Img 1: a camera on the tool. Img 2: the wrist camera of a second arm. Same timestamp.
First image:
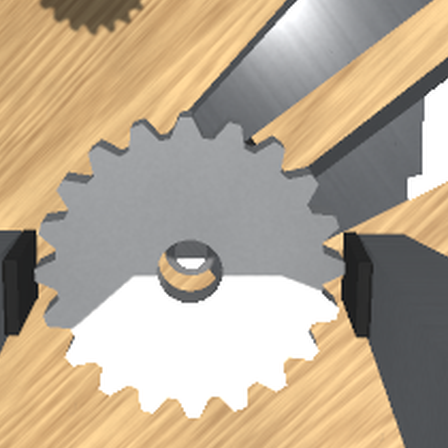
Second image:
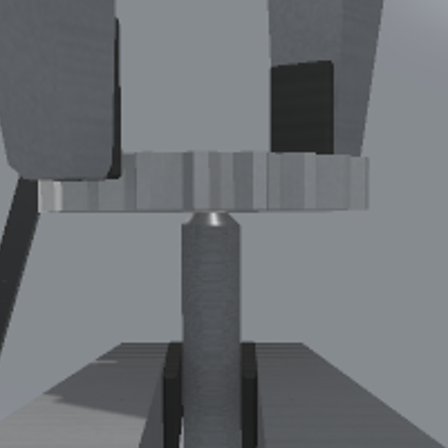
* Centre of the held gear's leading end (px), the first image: [190, 260]
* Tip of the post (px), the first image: [190, 252]
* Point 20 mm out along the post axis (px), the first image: [189, 287]
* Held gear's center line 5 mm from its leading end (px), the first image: [190, 268]
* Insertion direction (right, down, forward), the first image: [-0.01, -0.25, 0.97]
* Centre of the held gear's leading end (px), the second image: [204, 211]
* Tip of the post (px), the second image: [210, 213]
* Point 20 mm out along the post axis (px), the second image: [209, 69]
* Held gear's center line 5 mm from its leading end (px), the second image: [203, 175]
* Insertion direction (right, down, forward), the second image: [0.01, 0.99, 0.12]
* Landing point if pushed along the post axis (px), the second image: [204, 213]
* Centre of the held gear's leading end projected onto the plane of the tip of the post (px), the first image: [190, 260]
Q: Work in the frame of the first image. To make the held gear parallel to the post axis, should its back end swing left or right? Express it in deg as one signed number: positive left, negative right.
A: 0
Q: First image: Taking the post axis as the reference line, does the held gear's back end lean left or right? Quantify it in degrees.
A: 0°
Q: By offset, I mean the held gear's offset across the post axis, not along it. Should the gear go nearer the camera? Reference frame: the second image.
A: Yes
